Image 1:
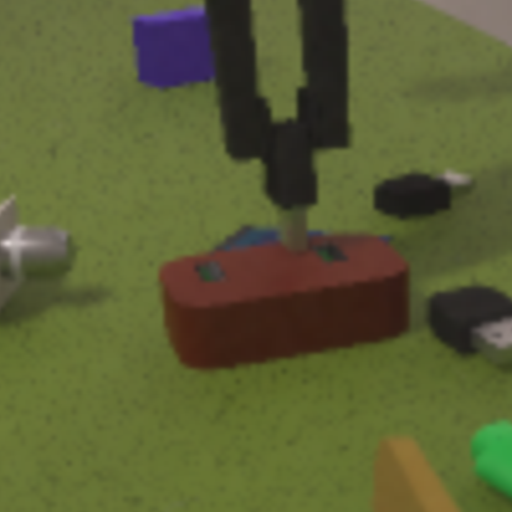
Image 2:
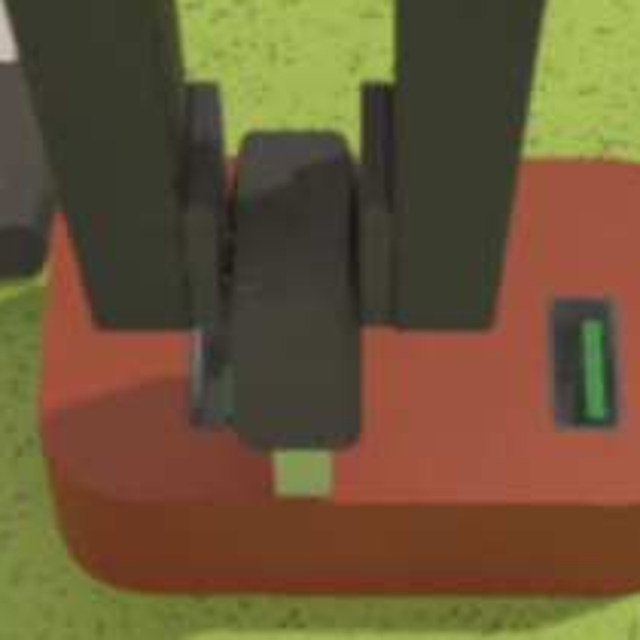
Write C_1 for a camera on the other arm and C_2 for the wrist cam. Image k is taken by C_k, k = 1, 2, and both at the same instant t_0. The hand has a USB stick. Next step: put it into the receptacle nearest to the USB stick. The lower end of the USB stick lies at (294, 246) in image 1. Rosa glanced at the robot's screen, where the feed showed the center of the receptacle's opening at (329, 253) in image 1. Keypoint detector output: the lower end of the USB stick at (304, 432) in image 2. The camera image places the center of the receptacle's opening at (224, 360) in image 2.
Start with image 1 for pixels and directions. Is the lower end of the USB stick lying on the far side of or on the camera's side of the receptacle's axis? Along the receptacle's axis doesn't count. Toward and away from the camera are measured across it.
far side
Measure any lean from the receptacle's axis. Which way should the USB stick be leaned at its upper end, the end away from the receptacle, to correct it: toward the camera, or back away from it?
Toward the camera
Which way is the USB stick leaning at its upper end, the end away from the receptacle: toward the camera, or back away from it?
Back away from it
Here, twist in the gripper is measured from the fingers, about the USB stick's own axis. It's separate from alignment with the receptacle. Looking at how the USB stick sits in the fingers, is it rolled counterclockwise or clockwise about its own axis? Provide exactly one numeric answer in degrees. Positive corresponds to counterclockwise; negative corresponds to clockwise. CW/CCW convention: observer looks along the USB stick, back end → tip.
0.0
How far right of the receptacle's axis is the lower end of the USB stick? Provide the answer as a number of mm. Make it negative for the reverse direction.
-8
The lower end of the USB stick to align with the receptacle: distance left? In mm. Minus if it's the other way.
-8
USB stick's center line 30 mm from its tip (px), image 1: (285, 128)
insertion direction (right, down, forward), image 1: [0.10, 0.94, 0.33]
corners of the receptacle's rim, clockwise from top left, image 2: (197, 298), (256, 299), (252, 424), (191, 423)
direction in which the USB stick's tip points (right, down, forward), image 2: [0.00, 0.48, 0.88]
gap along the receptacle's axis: 0 mm
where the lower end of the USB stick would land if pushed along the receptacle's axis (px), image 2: (304, 434)
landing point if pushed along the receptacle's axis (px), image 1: (294, 248)
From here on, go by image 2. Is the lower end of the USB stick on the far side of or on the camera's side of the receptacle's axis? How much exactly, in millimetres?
camera's side, 8 mm
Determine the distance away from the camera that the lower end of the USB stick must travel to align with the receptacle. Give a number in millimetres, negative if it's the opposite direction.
+8
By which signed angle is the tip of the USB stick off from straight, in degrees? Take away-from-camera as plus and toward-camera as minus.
+2.5°
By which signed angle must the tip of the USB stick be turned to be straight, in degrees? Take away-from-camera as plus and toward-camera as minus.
-2.5°
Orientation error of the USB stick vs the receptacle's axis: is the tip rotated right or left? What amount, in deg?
right, 0.8 deg
